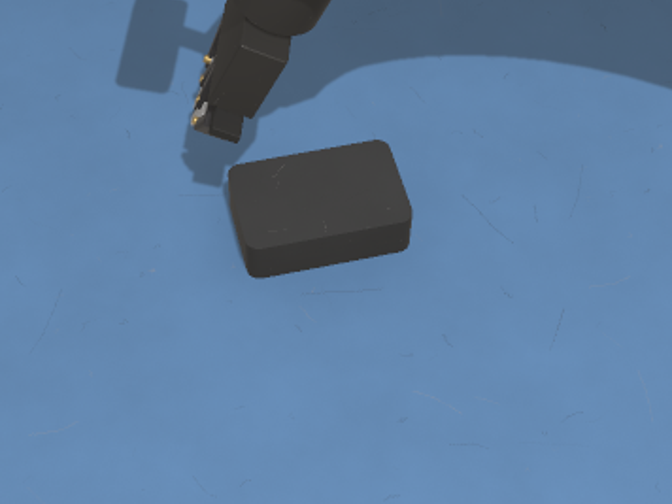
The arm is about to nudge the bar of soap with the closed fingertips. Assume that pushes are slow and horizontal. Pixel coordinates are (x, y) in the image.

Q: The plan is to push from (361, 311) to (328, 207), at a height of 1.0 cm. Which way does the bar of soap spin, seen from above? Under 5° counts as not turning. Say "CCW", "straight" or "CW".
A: CCW
